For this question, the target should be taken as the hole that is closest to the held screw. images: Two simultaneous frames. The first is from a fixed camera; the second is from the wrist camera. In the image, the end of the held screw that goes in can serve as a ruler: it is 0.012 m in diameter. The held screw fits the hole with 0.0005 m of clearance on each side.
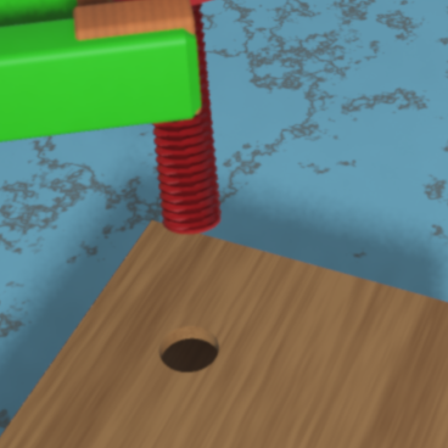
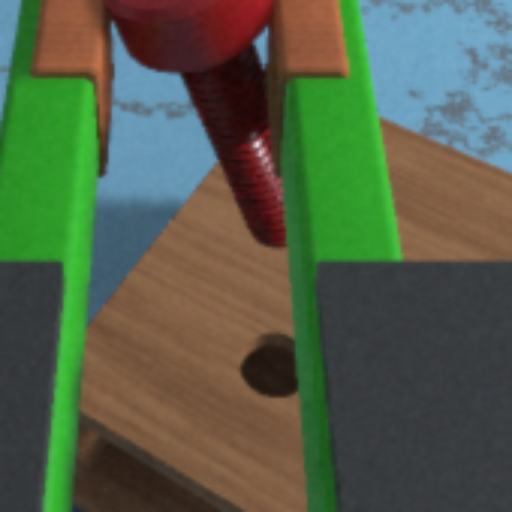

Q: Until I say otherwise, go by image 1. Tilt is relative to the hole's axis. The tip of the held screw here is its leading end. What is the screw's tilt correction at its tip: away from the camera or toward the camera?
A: The tip needs 17° away from the camera.
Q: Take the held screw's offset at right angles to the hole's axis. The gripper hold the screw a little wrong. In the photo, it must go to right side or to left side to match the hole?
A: Left side
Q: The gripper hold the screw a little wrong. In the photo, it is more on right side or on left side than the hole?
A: Right side
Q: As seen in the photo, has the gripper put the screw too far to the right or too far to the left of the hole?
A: It has put it too far to the right.
